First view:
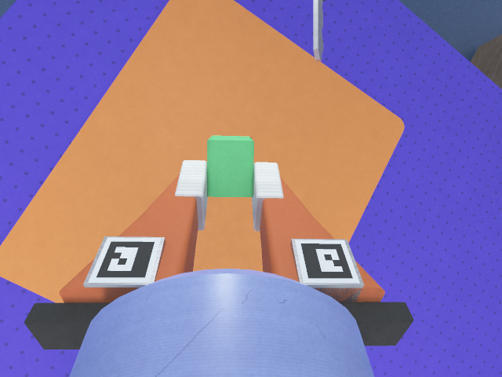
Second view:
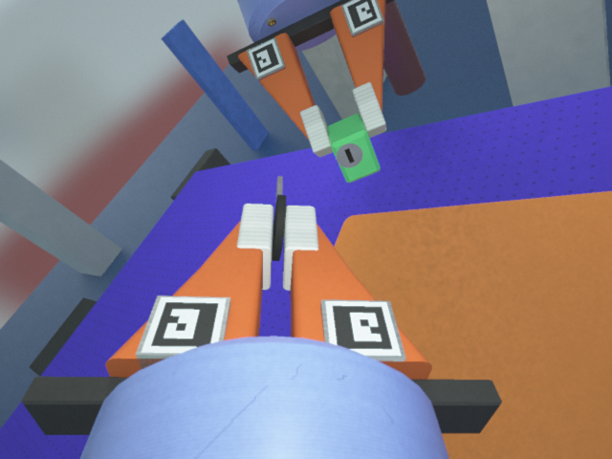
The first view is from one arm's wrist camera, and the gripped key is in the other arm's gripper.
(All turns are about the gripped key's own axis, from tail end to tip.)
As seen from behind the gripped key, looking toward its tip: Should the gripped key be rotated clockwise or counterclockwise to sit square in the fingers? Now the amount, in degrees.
counterclockwise, 5°

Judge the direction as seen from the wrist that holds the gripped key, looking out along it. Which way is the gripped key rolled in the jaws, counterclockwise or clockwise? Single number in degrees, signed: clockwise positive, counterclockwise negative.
+5

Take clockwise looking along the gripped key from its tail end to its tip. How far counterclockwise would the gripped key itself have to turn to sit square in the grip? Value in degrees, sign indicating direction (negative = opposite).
+5
